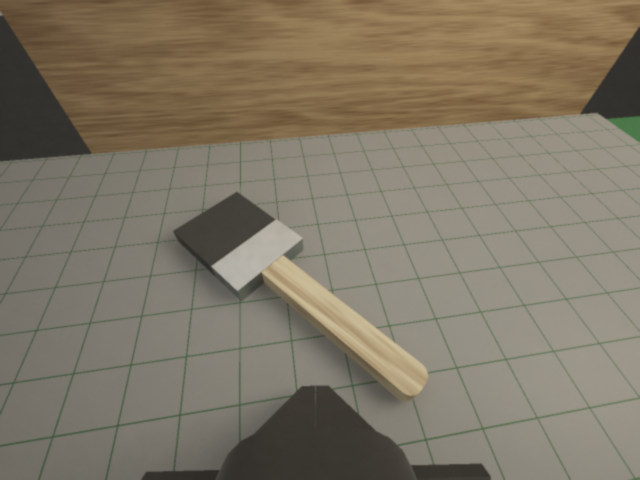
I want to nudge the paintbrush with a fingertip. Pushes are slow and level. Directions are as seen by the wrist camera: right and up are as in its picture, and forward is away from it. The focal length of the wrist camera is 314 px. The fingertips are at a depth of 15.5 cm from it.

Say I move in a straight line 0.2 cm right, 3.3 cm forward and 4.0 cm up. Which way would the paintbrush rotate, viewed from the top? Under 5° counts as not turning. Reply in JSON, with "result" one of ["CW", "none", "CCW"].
{"result": "CCW"}
